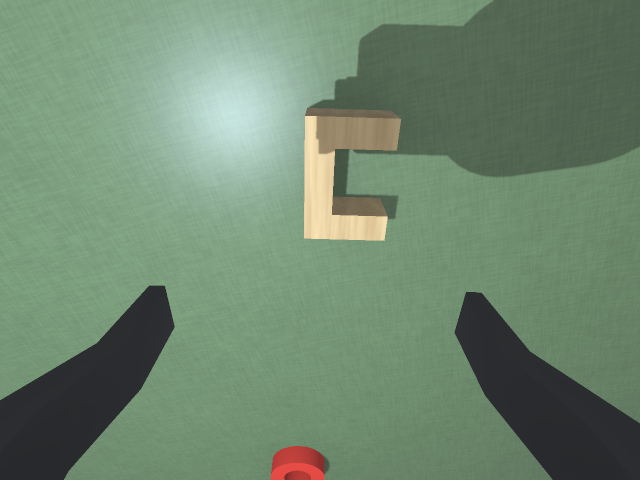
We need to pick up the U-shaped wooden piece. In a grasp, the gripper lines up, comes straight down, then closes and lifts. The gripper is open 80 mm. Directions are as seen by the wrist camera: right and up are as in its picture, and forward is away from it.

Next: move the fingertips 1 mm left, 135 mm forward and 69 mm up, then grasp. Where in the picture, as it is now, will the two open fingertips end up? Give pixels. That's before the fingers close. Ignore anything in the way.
(257, 165) and (376, 168)

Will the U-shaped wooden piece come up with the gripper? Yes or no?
Yes

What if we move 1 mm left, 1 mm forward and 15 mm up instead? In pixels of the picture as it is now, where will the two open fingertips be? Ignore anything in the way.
(167, 251) and (454, 258)

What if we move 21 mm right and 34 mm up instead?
(247, 185) and (537, 192)

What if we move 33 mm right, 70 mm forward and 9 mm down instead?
(303, 297) and (469, 300)

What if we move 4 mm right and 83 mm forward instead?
(248, 275) and (402, 279)
